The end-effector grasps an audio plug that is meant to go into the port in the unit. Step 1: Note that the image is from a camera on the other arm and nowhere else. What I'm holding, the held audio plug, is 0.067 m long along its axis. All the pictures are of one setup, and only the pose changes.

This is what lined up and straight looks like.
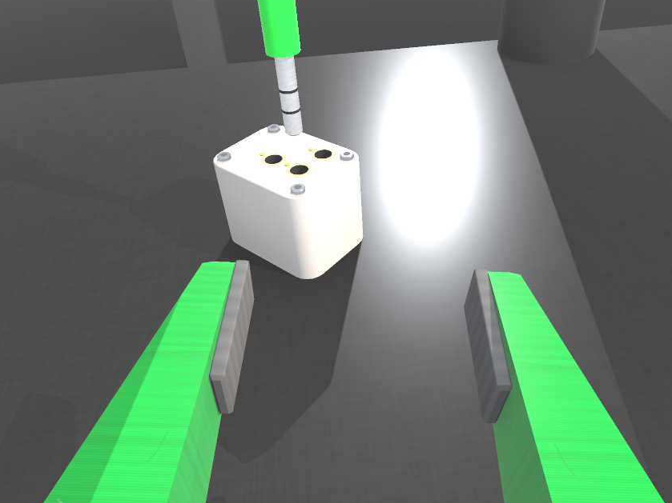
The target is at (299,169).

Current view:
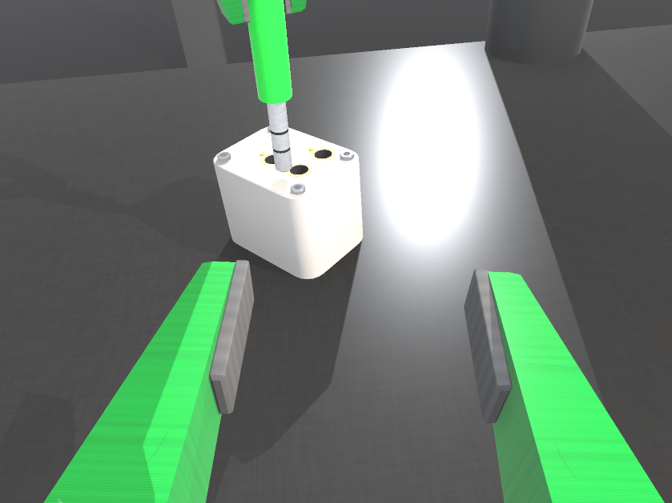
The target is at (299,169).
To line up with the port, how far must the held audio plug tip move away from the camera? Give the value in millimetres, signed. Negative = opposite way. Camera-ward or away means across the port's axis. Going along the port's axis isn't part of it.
2
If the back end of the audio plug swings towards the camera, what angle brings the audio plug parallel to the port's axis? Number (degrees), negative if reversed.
-4

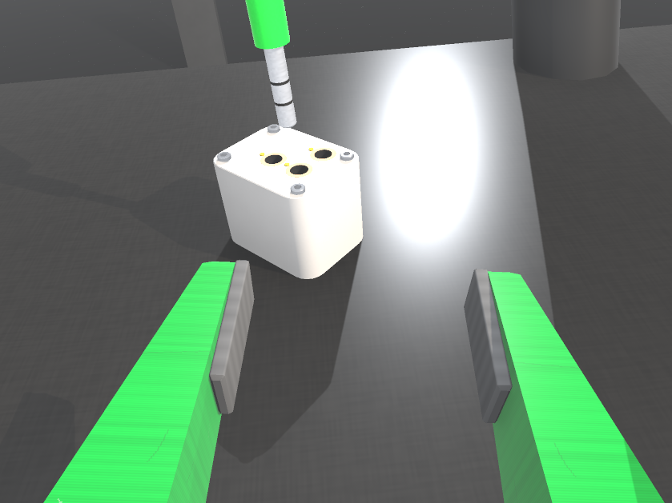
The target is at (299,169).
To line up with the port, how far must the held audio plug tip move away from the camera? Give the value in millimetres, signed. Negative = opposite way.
1
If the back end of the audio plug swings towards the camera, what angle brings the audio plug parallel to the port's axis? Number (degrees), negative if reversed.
-1

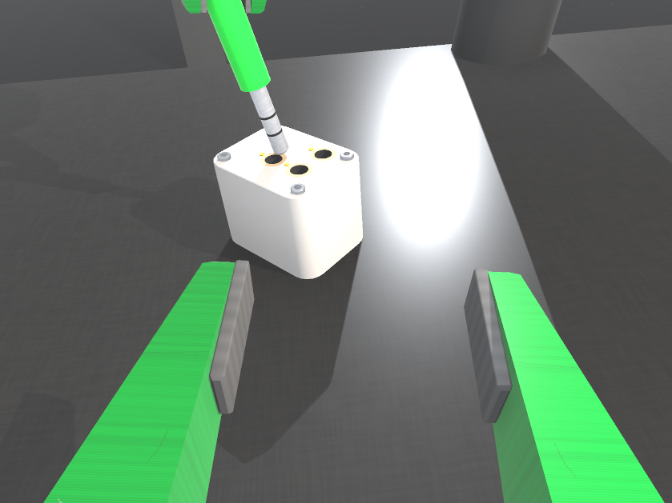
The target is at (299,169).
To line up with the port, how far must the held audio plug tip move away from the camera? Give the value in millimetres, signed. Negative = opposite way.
-15
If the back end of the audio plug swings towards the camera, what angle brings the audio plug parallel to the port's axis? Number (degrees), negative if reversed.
-2

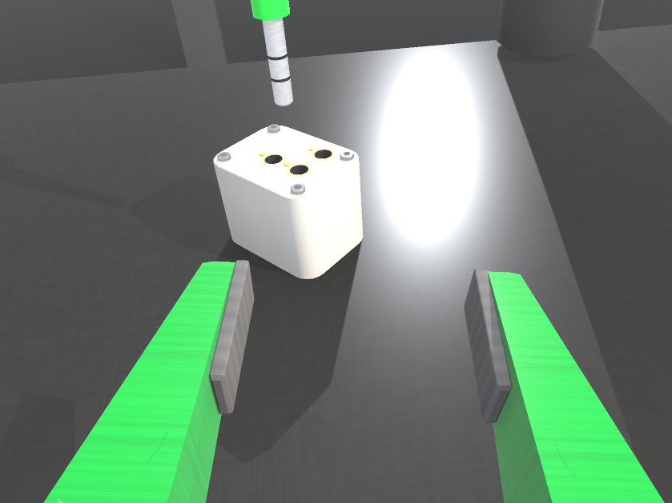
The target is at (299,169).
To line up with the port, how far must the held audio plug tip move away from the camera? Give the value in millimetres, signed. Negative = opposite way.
1
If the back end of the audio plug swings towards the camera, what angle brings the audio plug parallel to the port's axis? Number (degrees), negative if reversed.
0

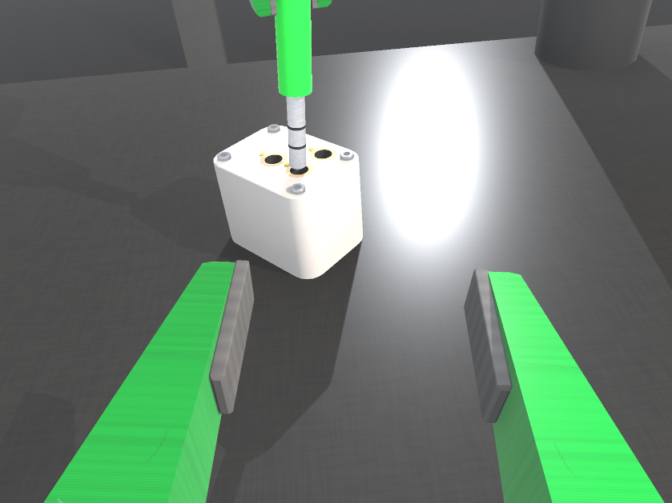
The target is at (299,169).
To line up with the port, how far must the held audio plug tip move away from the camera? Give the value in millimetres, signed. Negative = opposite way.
0
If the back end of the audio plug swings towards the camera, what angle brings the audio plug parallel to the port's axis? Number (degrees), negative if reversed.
1
